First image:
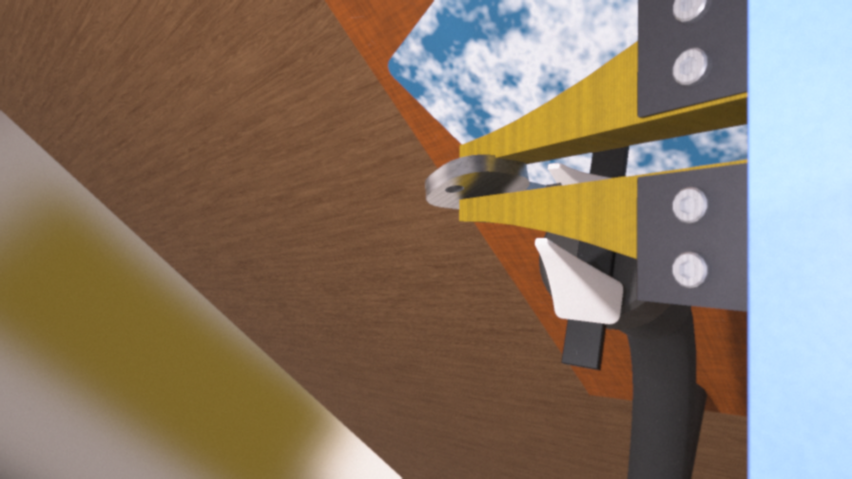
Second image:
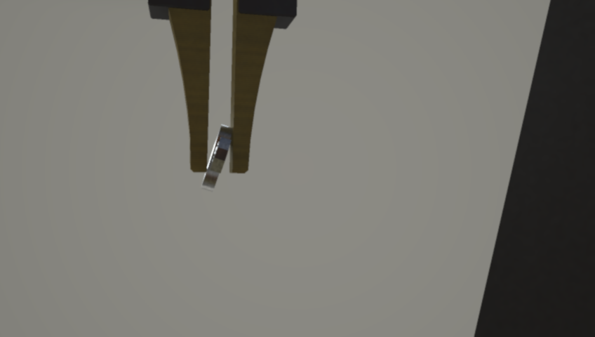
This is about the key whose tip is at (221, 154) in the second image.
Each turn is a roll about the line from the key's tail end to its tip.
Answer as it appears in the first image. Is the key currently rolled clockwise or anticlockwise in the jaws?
Anticlockwise
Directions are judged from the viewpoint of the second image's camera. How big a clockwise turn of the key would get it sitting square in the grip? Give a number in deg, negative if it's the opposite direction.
-16.4
